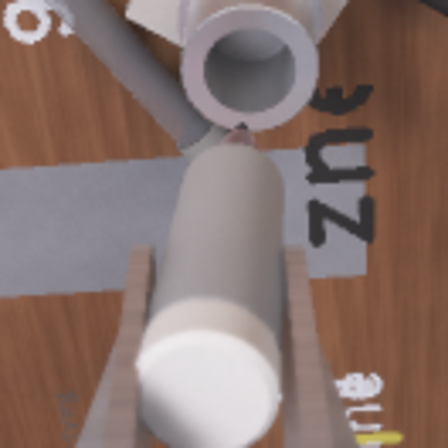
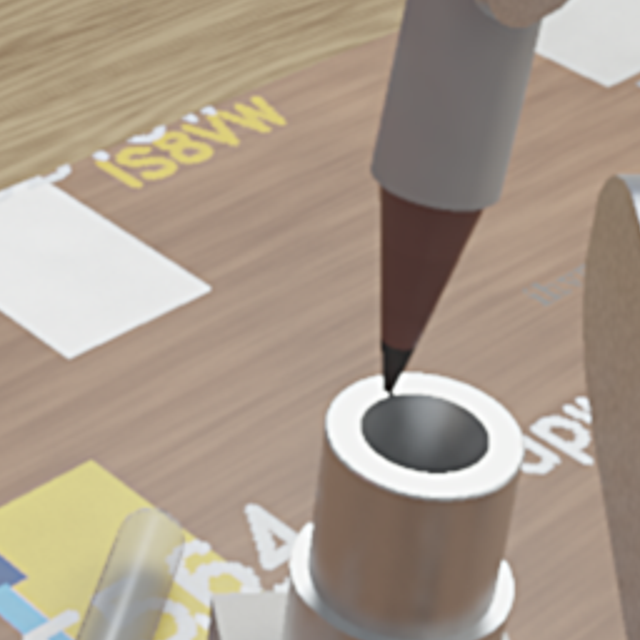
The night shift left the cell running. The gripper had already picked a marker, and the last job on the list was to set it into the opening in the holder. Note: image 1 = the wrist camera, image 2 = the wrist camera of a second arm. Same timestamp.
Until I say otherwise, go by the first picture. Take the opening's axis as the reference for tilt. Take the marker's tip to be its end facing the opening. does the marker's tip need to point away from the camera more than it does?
no
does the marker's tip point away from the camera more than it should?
yes
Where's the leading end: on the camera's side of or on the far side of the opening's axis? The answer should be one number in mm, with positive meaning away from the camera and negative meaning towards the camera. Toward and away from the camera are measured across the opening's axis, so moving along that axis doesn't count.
7.0
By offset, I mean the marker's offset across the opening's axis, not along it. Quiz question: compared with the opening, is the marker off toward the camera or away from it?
Away from it
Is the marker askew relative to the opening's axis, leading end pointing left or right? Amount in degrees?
right, 2°
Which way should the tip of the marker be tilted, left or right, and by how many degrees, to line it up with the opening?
Left, 2 degrees
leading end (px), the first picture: (242, 126)
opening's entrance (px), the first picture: (249, 71)
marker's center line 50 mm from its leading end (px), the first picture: (224, 249)
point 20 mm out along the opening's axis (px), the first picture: (249, 121)
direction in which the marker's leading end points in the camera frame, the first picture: [0.07, -0.42, 0.91]
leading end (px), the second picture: (387, 391)
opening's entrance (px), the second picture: (424, 432)
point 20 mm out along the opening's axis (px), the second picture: (445, 307)
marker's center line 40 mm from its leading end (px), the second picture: (452, 104)
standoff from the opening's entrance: 8.8 mm
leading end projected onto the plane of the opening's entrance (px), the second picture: (379, 445)
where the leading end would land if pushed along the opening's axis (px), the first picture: (242, 105)
